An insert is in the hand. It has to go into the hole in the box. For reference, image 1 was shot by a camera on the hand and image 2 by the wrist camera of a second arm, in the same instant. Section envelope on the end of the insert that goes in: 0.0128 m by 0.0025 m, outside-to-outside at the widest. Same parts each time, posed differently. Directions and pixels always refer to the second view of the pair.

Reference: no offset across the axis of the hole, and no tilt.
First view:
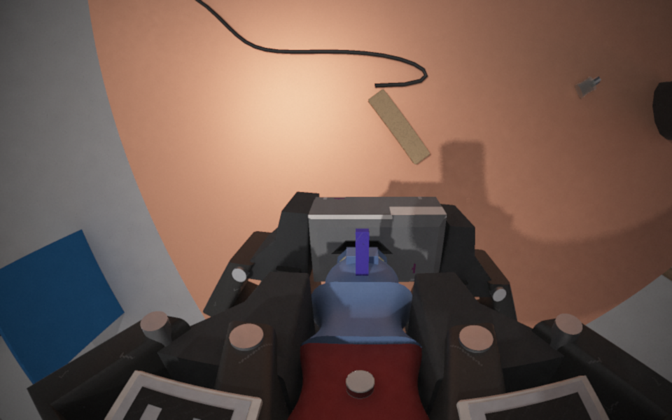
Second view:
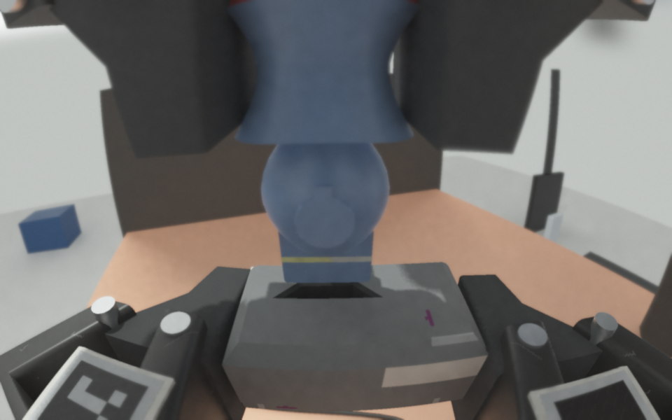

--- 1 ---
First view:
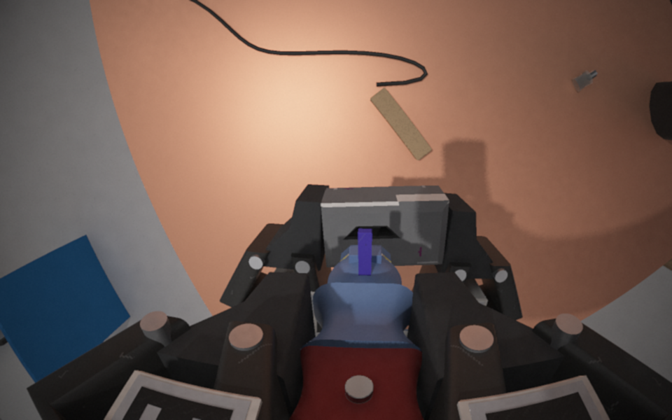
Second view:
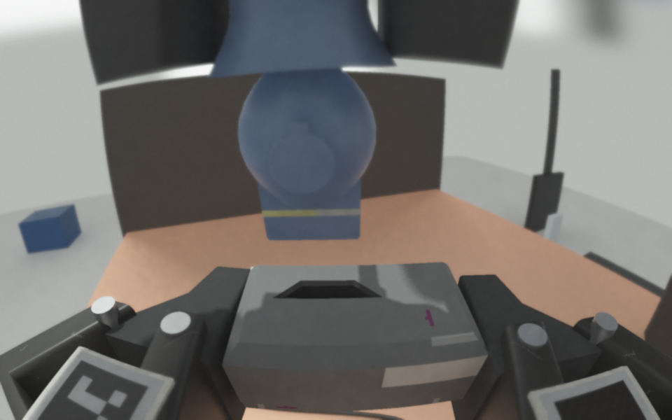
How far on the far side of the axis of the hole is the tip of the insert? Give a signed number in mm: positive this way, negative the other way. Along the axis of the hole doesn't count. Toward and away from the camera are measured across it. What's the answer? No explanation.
0
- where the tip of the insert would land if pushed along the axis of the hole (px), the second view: (316, 287)

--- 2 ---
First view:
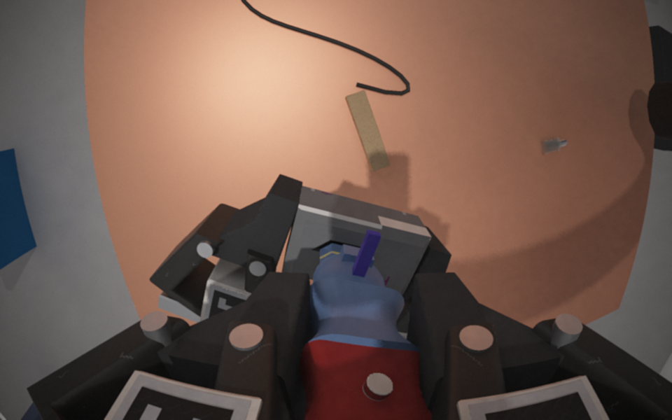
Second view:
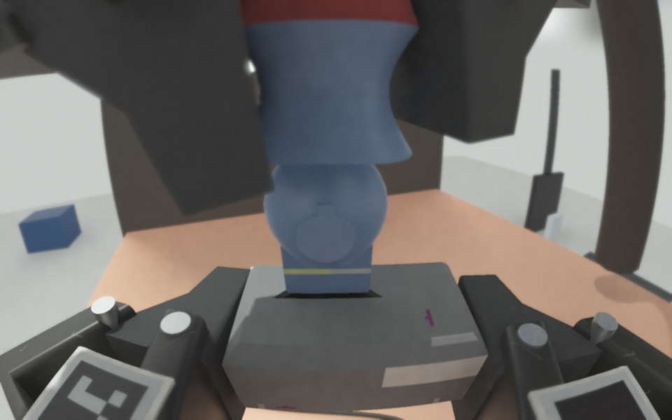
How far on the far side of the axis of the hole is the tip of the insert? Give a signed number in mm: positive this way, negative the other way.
0
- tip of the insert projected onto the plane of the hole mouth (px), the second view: (327, 288)

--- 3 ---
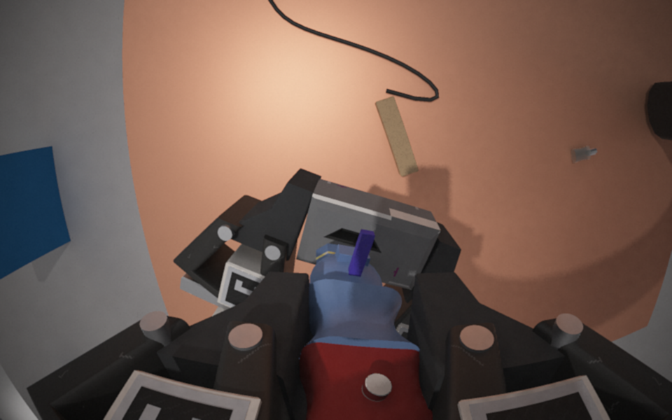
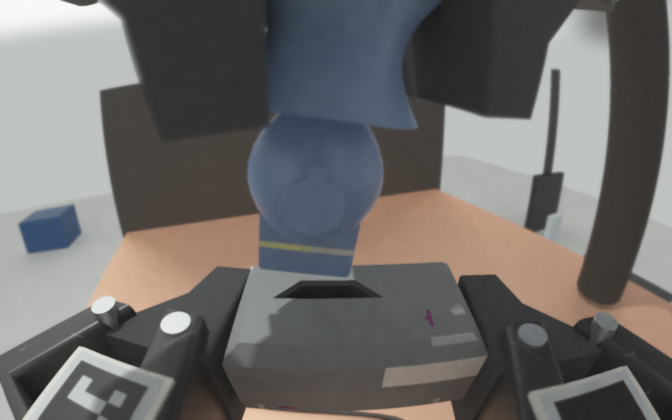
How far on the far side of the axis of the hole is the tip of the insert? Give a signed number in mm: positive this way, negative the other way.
-1
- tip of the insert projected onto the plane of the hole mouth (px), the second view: (306, 295)

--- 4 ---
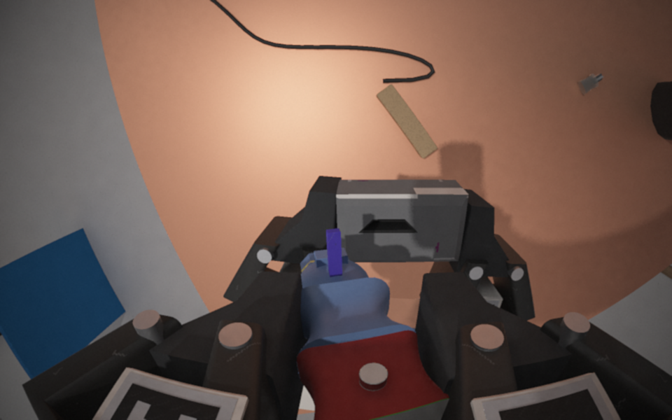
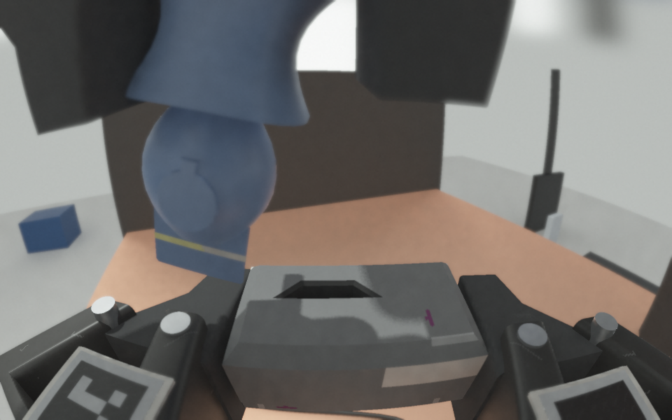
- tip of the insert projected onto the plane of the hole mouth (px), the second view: (213, 307)

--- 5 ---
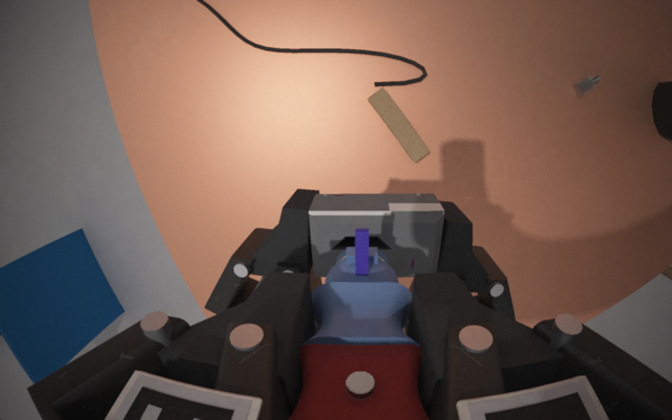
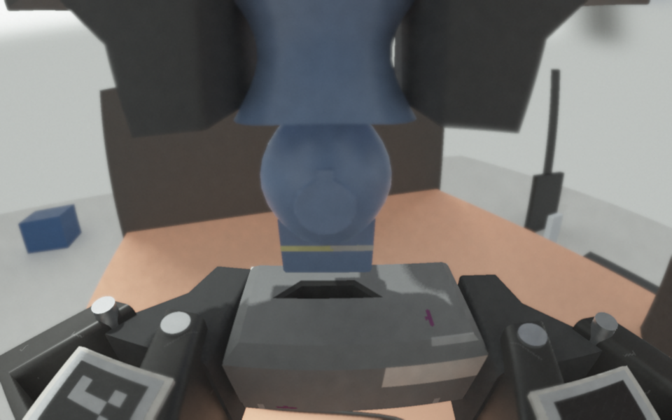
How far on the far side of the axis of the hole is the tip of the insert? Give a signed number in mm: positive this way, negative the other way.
0
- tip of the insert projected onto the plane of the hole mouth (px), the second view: (328, 289)
